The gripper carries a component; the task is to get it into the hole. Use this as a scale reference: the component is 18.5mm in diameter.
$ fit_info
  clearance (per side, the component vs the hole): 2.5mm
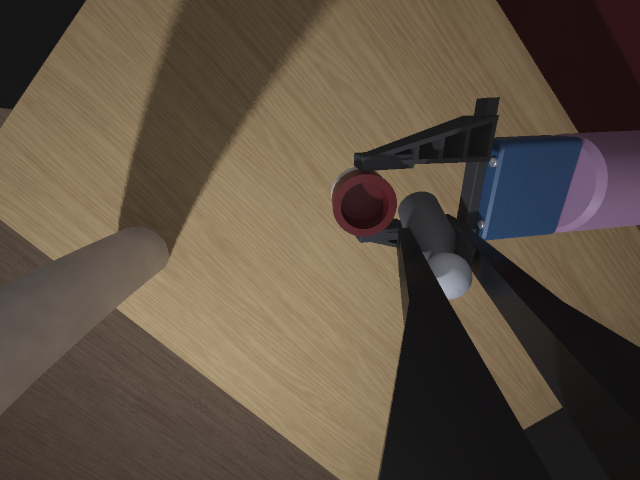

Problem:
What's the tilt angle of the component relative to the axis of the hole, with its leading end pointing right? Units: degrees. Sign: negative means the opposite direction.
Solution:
1

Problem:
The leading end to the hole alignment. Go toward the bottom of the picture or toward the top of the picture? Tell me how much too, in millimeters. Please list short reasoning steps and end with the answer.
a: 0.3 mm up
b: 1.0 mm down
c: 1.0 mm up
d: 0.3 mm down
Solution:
Leading end at (417, 207), hole at (364, 206)
Gap along the axis ≈ 5.4 mm
Pushed straight in, it lands at (414, 204)
Its miss has a component of 2.0 px toward the top of the picture
Scale that way ≈ 1.98 px/mm
Offset = 2.0 / 1.98 = 1.0 mm
Final answer: b

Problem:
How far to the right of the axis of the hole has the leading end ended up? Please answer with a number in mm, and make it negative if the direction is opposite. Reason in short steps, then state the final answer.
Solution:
Leading end at (417, 207), hole at (364, 206)
Gap along the axis ≈ 5.4 mm
Pushed straight in, it lands at (414, 204)
Its miss has a component of 49.2 px right
Scale that way ≈ 2.04 px/mm
Offset = 49.2 / 2.04 = 24.1 mm
Final answer: 24.1

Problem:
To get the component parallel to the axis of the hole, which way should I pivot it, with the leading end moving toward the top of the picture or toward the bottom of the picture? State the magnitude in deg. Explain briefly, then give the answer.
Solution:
Leading end at (417, 207)
50 mm back along its center line: (452, 289)
If it were straight, that would be at (467, 254)
The difference has a component of 39.2 px toward the bottom of the picture
At about 2.74 px/mm, that's 39.2 / 2.74 = 14.3 mm
Its back end leans asin(14.3 / 50) = 17° that way, so its leading end points toward the top of the picture
Final answer: Down, 17 degrees
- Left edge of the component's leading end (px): (399, 207)
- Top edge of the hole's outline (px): (366, 182)
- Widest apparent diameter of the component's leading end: 39 px
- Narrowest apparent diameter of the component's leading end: 29 px
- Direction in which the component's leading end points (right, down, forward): [0.02, -0.64, 0.77]
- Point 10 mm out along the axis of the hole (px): (368, 213)
